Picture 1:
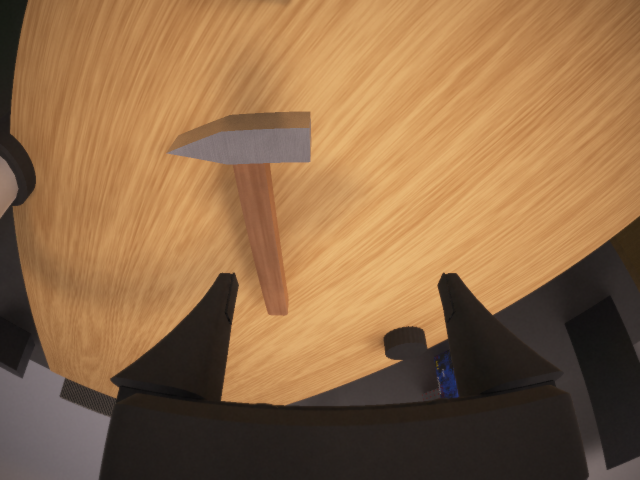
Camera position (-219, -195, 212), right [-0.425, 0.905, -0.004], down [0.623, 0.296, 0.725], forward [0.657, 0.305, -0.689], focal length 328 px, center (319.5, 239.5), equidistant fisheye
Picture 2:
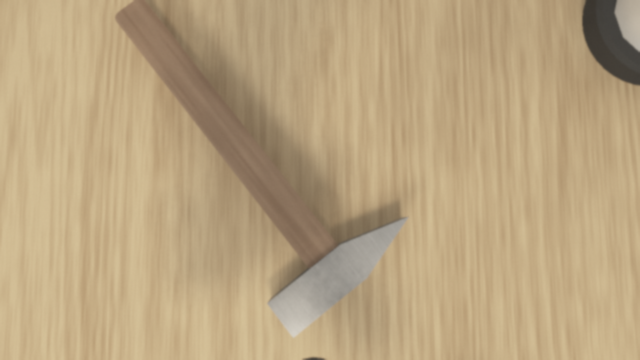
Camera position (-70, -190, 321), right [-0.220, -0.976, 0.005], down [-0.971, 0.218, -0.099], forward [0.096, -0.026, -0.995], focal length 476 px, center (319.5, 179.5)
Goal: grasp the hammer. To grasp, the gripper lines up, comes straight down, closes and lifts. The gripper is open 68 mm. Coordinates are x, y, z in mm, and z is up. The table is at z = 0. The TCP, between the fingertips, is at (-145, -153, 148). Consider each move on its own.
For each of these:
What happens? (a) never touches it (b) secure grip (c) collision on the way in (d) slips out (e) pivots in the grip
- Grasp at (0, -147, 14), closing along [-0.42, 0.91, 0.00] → e
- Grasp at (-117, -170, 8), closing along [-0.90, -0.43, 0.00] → b
